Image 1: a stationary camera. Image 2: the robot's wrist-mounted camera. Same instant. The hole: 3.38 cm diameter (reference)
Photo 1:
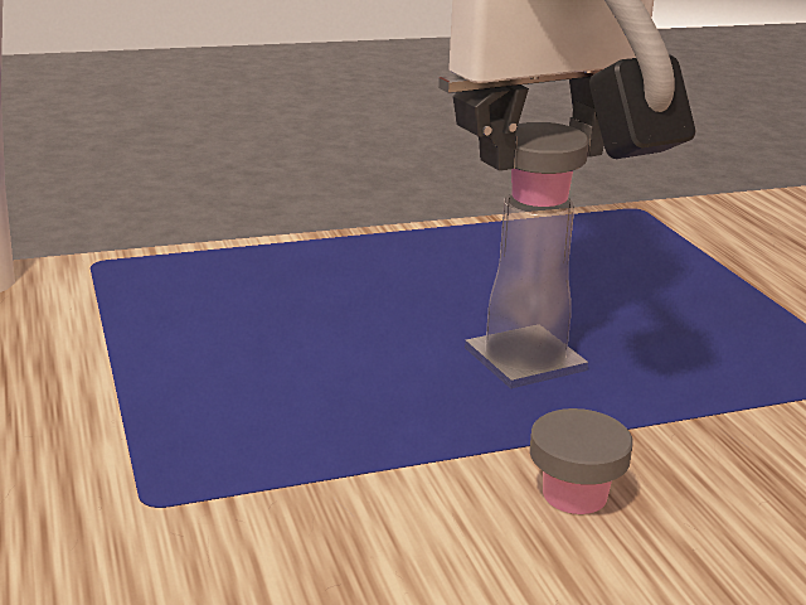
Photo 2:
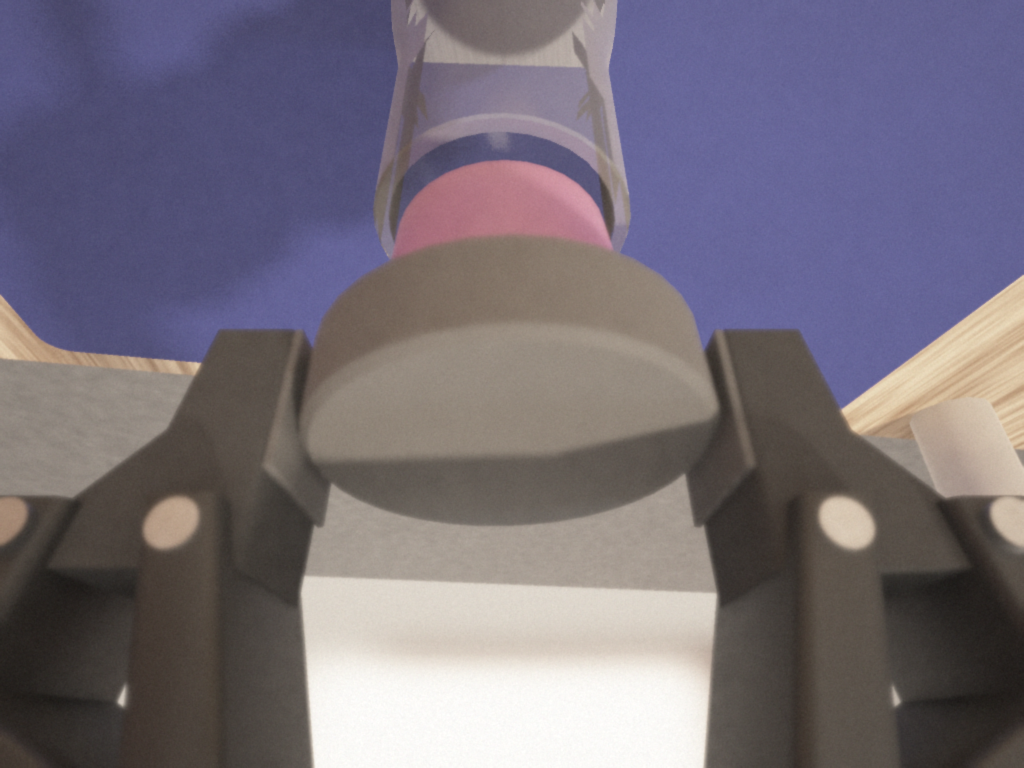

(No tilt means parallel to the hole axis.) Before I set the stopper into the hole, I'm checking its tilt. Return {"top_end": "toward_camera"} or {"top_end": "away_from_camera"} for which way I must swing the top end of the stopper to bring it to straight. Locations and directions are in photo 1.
{"top_end": "away_from_camera"}

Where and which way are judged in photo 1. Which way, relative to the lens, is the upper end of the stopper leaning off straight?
Toward the lens

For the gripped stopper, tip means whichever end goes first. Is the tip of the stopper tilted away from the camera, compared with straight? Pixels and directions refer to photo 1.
Yes
